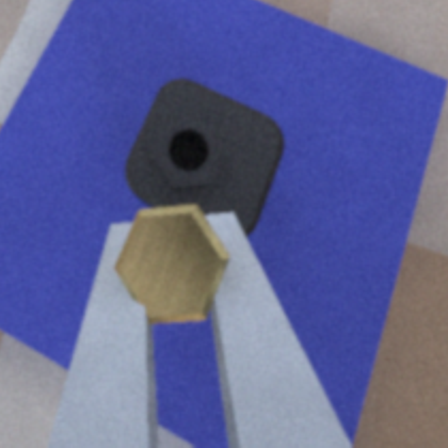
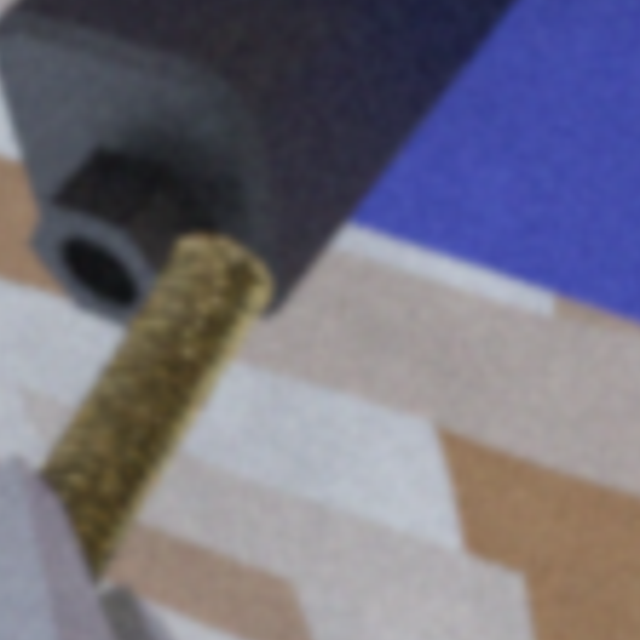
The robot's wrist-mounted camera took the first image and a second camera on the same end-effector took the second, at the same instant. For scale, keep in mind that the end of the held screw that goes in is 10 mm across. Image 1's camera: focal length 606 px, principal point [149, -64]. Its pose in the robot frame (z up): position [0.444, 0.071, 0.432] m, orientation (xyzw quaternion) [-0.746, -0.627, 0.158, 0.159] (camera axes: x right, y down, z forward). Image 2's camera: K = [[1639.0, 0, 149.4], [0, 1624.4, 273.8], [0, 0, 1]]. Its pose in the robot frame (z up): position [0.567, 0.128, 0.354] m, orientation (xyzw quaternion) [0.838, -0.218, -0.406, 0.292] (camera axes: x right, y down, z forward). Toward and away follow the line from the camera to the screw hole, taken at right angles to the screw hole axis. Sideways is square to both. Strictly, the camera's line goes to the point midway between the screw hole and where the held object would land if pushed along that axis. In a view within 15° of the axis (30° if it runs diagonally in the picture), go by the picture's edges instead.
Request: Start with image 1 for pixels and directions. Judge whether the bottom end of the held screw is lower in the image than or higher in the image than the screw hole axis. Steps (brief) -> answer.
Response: Tip at [194, 238], screw hole at [188, 149]
Gap along the axis ≈ 0.6 mm
Pushed straight in, it lands at [194, 238]
Its miss has a component of 88.7 px toward the bottom of the picture
Scale that way ≈ 4.44 px/mm
Offset = 88.7 / 4.44 = 20.0 mm
=> lower
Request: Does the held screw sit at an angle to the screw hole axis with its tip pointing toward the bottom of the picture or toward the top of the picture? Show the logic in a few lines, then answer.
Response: Tip at [194, 238]
50 mm back along its center line: [174, 259]
If it were straight, that would be at [204, 243]
The difference has a component of 16.9 px toward the bottom of the picture
At about 6.98 px/mm, that's 16.9 / 6.98 = 2.4 mm
Its back end leans asin(2.4 / 50) = 3° that way, so its tip points toward the top of the picture
=> up
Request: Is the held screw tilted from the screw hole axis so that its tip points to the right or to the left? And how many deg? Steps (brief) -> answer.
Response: Tip at [194, 238]
50 mm back along its center line: [174, 259]
If it were straight, that would be at [204, 243]
The difference has a component of 30.4 px to the left
At about 6.2 px/mm, that's 30.4 / 6.2 = 4.9 mm
Its back end leans asin(4.9 / 50) = 6° that way, so its tip points to the right
=> right, 6°
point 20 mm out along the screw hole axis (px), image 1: [190, 139]
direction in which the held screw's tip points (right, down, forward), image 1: [0.13, 0.39, 0.91]
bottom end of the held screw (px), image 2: [226, 268]
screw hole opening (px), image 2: [99, 272]
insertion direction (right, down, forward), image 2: [0.55, -0.67, 0.50]
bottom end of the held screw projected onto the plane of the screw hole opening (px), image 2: [230, 264]
